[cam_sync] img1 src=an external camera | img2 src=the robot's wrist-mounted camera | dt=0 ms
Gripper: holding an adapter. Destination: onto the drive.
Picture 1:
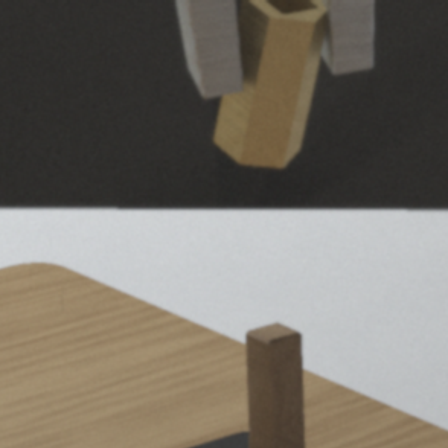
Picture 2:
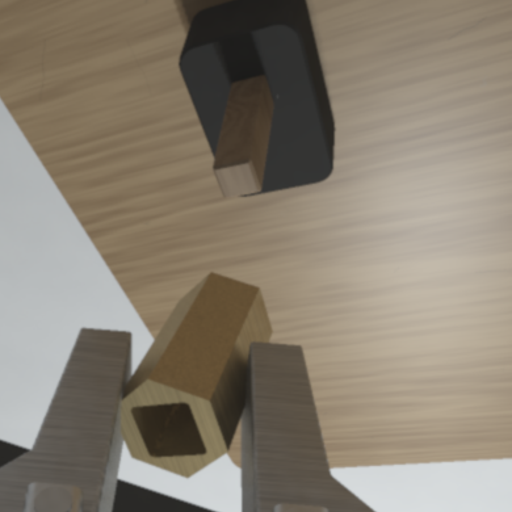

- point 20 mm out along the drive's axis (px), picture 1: (271, 245)
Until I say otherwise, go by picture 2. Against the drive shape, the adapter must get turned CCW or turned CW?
CW
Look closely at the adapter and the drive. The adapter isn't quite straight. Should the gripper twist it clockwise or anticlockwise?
clockwise
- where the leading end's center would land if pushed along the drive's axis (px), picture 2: (249, 177)
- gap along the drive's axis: 43.4 mm
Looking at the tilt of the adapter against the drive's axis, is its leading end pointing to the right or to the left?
right
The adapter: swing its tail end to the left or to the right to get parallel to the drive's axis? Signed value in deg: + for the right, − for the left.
9
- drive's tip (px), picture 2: (236, 180)
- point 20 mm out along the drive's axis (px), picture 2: (225, 237)
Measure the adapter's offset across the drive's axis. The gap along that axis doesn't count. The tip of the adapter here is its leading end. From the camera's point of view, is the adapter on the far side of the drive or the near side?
The near side
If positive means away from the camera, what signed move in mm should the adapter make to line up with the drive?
+1.7 mm
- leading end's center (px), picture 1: (256, 146)
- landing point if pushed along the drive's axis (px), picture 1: (262, 334)
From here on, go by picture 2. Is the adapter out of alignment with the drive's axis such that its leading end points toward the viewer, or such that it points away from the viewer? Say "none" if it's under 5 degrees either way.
away
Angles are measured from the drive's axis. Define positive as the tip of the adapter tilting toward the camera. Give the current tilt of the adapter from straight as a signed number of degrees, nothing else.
-16
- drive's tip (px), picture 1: (273, 330)
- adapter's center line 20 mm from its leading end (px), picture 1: (273, 65)
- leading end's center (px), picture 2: (226, 315)
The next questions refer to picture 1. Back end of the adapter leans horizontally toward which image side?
Right
